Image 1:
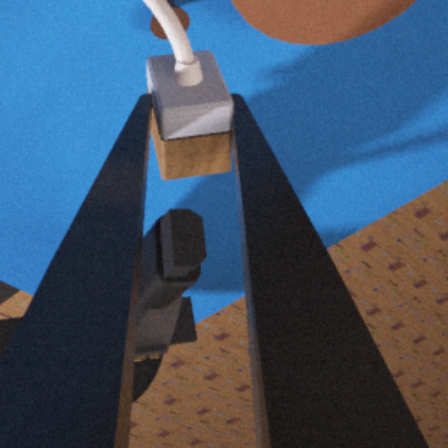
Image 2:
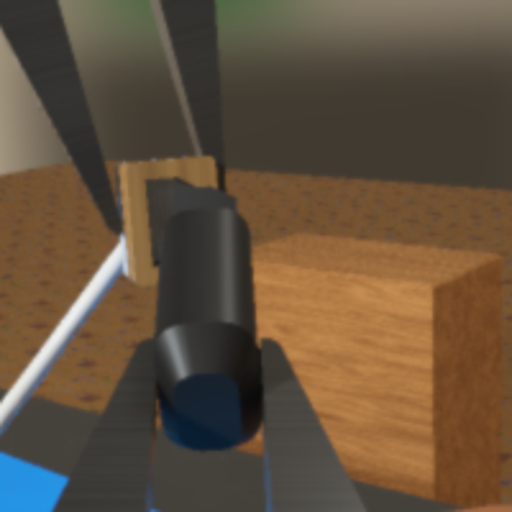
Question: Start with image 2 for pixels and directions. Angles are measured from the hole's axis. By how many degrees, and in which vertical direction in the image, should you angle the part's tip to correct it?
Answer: 27.0° down
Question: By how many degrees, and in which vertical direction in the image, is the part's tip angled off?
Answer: 27.0° up
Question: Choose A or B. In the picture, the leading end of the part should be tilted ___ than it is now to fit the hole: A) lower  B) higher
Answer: A
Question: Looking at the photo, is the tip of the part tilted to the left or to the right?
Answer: To the right.
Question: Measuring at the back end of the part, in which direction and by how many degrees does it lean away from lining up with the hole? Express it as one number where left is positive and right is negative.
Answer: +9.7°
